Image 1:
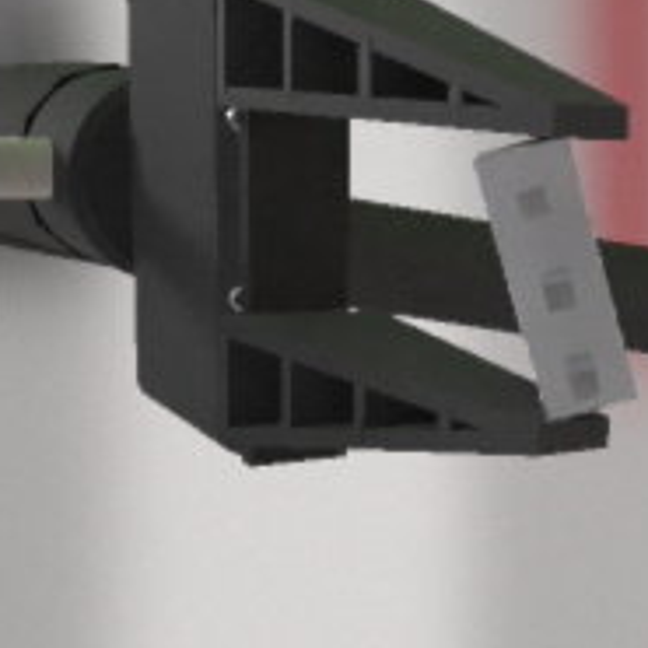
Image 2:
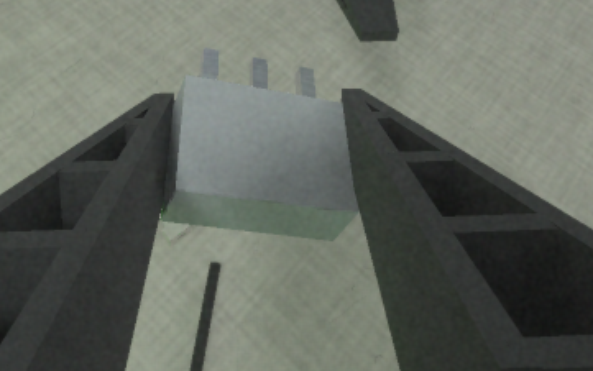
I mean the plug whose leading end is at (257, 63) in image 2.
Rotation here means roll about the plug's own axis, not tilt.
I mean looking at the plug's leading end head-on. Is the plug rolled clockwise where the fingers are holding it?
No
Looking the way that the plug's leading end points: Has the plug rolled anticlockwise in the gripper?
No
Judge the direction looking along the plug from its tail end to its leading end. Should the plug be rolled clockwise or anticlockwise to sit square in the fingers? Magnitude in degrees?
19° anticlockwise
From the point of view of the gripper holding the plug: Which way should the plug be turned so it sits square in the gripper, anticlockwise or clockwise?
Anticlockwise
